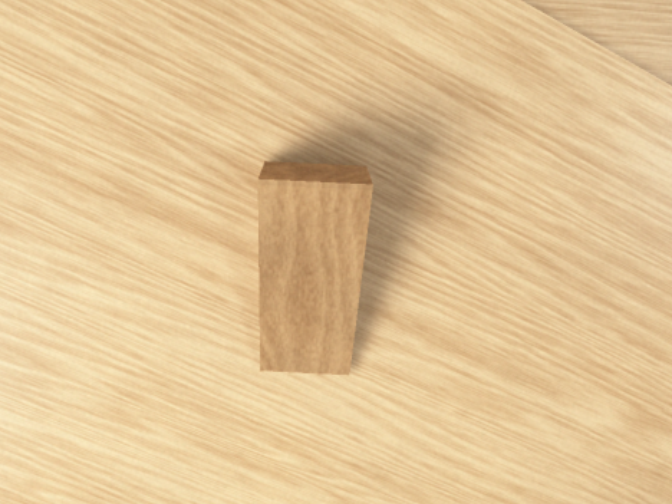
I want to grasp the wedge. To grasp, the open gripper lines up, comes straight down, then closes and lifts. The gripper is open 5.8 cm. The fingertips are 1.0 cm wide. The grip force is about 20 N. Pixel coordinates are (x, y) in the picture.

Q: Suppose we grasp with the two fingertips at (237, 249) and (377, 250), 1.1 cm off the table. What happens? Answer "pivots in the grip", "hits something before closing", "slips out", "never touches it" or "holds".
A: holds
